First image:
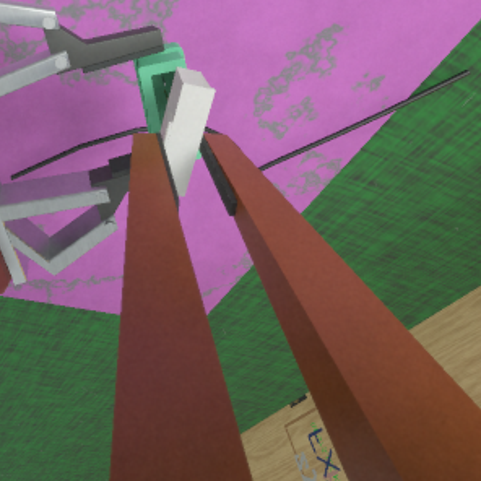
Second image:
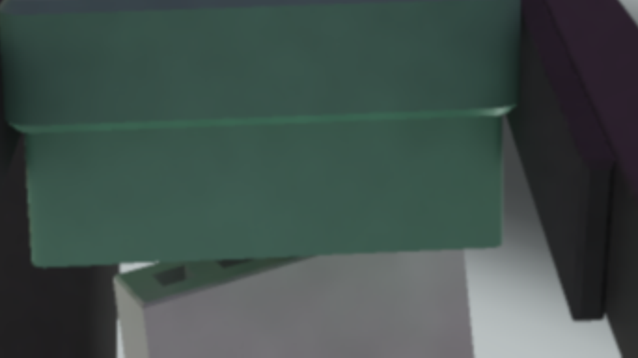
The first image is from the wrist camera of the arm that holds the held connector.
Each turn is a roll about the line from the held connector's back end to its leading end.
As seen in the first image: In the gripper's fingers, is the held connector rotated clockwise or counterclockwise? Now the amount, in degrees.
11.2° clockwise

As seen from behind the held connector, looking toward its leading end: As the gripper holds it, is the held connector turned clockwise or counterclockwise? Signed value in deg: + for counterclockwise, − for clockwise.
-11.2

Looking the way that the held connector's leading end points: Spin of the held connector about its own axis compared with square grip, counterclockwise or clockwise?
clockwise

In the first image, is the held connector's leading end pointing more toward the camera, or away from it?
away
